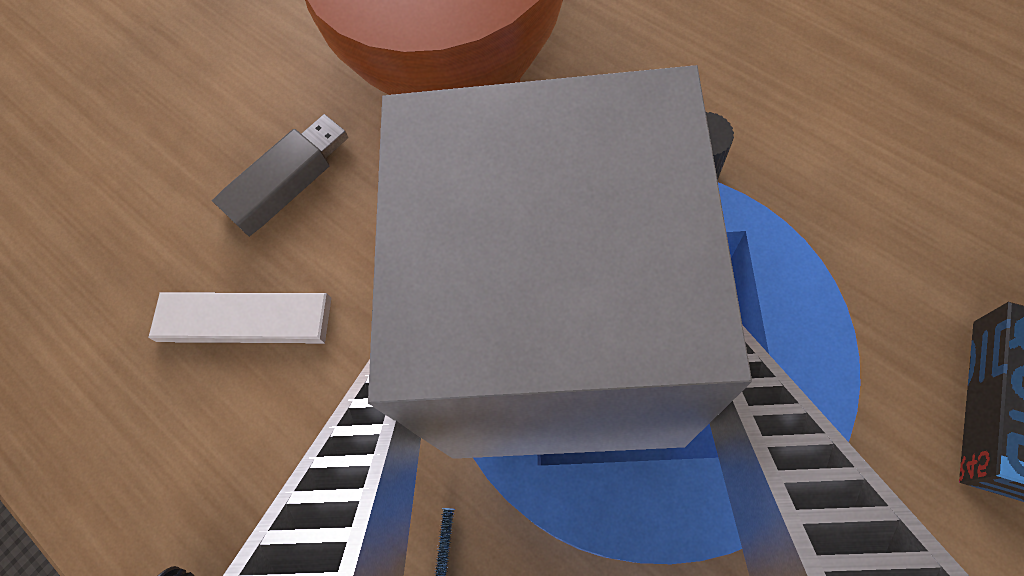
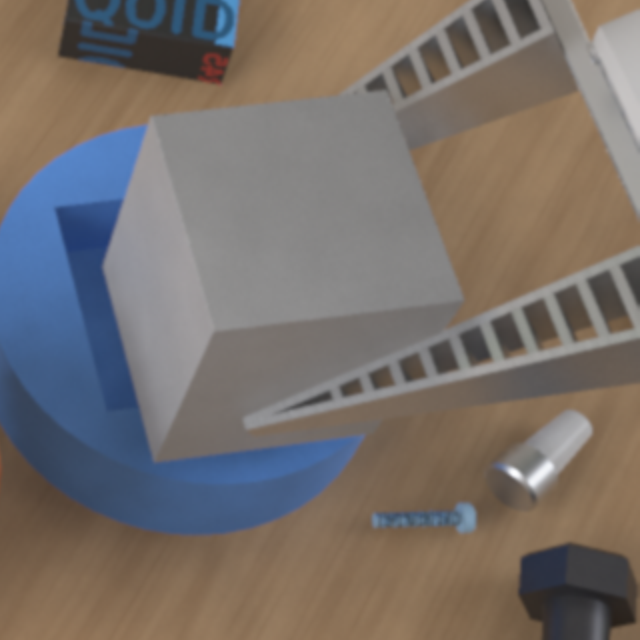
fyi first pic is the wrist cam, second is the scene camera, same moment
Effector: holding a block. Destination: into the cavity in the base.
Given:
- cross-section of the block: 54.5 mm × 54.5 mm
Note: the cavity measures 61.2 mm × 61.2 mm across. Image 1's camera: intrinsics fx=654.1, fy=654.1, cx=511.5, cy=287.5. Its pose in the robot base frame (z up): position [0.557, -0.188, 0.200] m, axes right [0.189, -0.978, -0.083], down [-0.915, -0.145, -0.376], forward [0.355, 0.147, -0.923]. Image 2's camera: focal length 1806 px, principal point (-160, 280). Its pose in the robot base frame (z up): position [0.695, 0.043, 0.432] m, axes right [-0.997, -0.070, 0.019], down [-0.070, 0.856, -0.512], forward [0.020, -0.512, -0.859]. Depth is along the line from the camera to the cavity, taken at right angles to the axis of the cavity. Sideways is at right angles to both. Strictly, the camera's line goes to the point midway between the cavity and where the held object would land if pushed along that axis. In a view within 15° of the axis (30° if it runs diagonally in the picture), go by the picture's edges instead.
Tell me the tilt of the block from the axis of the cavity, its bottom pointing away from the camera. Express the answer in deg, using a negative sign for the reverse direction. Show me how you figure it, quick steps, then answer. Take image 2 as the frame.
Bottom at (234, 348)
50 mm back along its center line: (284, 244)
If it were straight, that would be at (280, 241)
The difference has a component of 2.0 px closer to the camera
At about 3.69 px/mm, that's 2.0 / 3.69 = 0.5 mm
Its upper end leans asin(0.5 / 50) = 1° that way, so its bottom points farther from the camera
=> 1
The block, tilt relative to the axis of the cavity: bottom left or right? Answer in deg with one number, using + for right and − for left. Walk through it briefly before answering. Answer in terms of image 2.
Bottom at (234, 348)
50 mm back along its center line: (284, 244)
If it were straight, that would be at (280, 241)
The difference has a component of 5.0 px right
At about 4.59 px/mm, that's 5.0 / 4.59 = 1.1 mm
Its upper end leans asin(1.1 / 50) = 1° that way, so its bottom points left
=> -1
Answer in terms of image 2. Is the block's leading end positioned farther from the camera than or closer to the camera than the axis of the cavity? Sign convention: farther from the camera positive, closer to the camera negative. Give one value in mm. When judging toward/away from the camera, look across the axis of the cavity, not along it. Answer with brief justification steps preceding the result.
Image 2: bottom at (234, 348), cavity at (195, 291)
Image 1: bottom at (560, 342), cavity at (647, 341)
Let g be the gap along the axis, d the offset away from image 2's camera, and s the offset to the right in image 2
s ≈ 14.4 mm
In image 2 it looks -10.0 mm out along the axis: 0.54 g + 0.84 d - 0.02 s = -10.0
In image 1 it looks -20.1 mm across the axis (right is positive): 0.99 d - 0.15 s = -20.1
Solving: g = 10.2 mm, d = -18.1 mm
=> -18.1
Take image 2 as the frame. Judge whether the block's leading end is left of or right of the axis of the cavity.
right
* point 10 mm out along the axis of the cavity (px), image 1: (651, 329)
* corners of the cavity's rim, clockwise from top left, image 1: (527, 245), (745, 230), (788, 454), (537, 465)
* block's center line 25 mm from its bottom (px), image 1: (555, 309)
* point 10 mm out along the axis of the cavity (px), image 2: (202, 271)
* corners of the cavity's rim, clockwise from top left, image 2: (54, 207), (276, 180), (343, 380), (106, 411)
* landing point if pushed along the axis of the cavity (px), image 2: (226, 368)
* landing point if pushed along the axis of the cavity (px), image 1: (560, 354)
